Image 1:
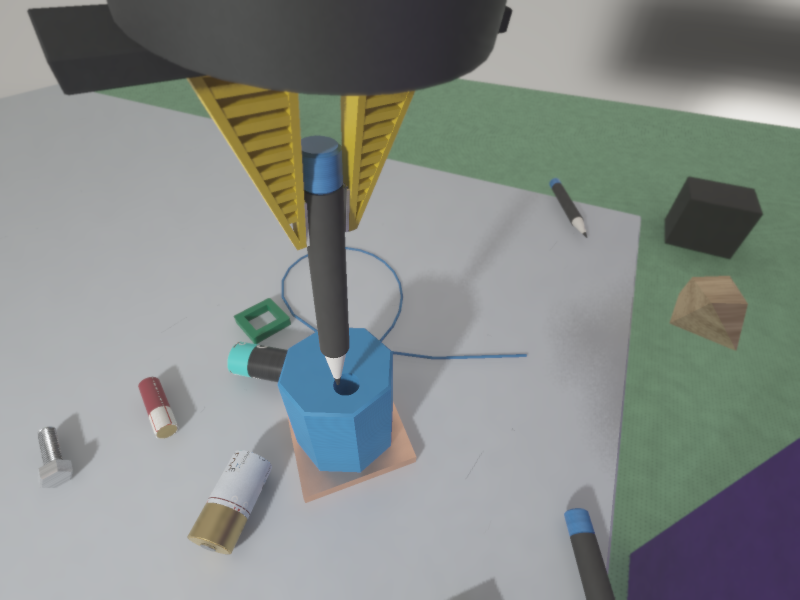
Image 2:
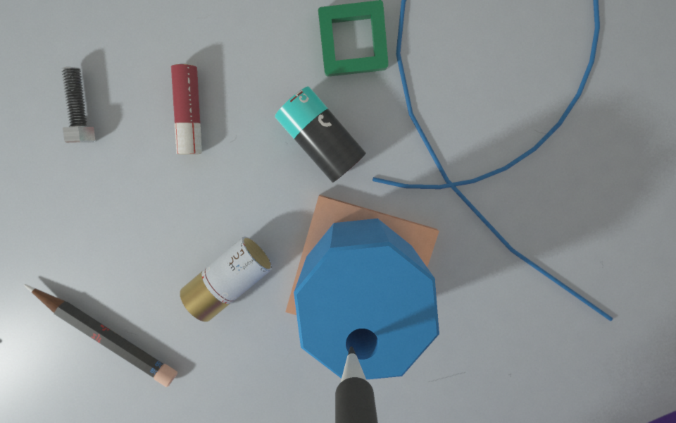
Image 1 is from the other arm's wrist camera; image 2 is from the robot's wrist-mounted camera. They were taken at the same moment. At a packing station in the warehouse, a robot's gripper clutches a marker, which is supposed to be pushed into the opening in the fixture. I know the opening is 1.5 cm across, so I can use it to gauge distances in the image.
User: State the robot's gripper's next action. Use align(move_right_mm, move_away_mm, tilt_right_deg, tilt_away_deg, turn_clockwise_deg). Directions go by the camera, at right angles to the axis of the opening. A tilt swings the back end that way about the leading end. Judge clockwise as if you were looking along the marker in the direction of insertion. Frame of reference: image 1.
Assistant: align(4.6, 1.9, -2, 3, 0)
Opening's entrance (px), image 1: [346, 384]
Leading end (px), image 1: [338, 384]
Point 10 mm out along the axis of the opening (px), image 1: [345, 373]
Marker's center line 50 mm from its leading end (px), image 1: [333, 324]
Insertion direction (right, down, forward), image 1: [-0.01, 0.73, 0.69]
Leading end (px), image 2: [351, 347]
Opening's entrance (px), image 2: [362, 344]
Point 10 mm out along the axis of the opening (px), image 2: [363, 354]
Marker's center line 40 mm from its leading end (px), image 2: [355, 404]
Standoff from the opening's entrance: 4.3 mm
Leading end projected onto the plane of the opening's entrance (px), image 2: [351, 343]
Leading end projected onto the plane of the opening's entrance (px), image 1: [338, 388]

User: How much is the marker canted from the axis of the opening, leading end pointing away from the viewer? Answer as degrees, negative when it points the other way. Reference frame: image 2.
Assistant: -3.9

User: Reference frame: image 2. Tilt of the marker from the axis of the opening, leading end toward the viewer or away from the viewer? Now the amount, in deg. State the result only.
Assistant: Toward, 3.9 degrees
